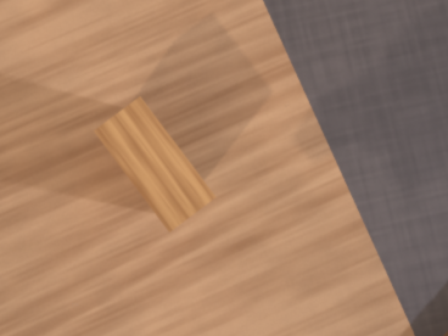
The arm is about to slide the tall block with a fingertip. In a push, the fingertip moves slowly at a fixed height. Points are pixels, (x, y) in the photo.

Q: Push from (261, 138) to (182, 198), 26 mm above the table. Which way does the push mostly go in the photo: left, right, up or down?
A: left

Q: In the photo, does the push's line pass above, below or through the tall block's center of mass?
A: Below it

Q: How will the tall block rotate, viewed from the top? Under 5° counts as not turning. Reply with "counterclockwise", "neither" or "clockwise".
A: clockwise
